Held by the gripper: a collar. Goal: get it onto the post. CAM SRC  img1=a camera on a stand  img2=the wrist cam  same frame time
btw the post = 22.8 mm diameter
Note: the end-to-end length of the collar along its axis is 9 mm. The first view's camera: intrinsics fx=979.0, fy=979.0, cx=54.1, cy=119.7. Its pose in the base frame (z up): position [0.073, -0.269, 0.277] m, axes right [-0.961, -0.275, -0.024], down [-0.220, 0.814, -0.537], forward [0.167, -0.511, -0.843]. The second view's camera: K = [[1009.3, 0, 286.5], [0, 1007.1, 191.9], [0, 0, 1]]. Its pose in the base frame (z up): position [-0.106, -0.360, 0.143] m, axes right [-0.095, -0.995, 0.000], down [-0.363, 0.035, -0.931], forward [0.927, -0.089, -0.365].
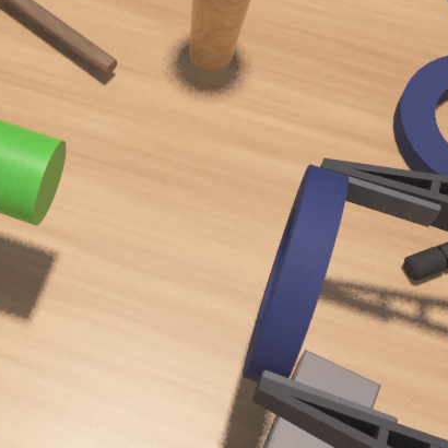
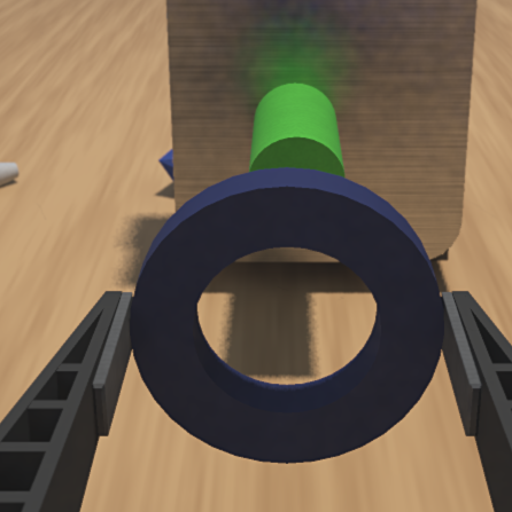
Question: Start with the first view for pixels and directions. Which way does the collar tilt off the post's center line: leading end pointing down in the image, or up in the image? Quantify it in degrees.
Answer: 0°

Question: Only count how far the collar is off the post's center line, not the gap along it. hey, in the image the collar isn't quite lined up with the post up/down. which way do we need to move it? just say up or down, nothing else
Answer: up

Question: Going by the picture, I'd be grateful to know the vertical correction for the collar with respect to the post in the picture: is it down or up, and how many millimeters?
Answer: Up, 3 mm
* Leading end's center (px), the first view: [275, 269]
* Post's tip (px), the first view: [50, 183]
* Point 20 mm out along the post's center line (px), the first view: [124, 207]
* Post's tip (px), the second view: [296, 183]
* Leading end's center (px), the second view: [286, 307]
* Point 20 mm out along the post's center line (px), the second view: [297, 216]
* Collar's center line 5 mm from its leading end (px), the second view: [286, 320]
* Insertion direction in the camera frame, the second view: [0.00, -0.36, 0.93]
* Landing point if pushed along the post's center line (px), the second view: [286, 187]
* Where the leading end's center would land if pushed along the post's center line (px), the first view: [47, 192]

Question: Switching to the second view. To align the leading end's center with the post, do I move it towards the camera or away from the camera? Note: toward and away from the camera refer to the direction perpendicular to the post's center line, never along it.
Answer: Towards

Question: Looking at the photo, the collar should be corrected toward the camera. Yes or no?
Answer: Yes

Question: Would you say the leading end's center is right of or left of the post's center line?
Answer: Left

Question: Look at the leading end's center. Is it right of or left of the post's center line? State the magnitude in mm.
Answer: 2 mm left
